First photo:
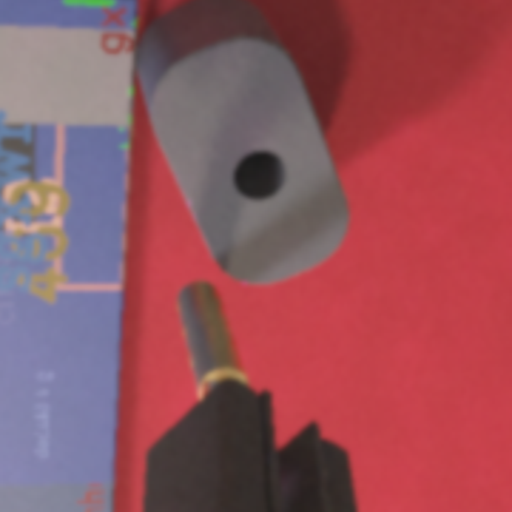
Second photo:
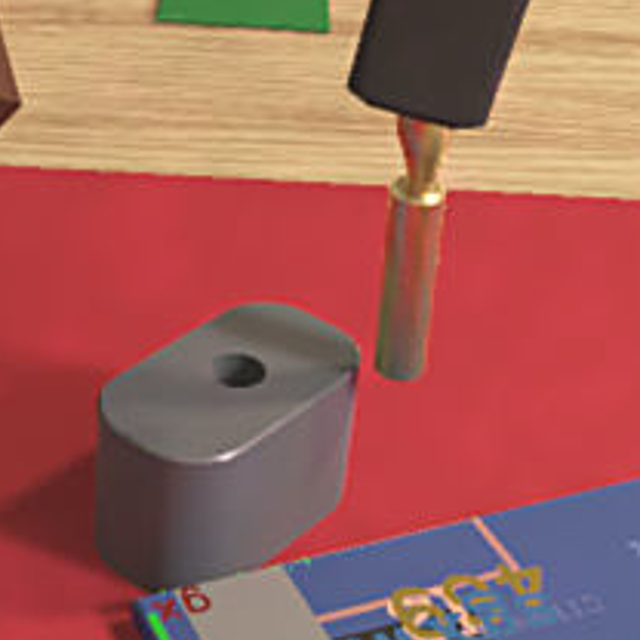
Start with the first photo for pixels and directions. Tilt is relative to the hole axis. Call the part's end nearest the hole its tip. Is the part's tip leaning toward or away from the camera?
It's leaning away from the camera.

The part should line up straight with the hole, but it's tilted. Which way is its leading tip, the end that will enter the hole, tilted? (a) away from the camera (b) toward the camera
a

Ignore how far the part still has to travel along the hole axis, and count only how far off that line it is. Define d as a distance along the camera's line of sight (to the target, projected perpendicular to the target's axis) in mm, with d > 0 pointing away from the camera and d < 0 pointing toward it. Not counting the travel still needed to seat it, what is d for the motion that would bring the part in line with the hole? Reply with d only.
-16.6

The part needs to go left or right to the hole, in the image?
Right

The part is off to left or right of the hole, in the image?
Left
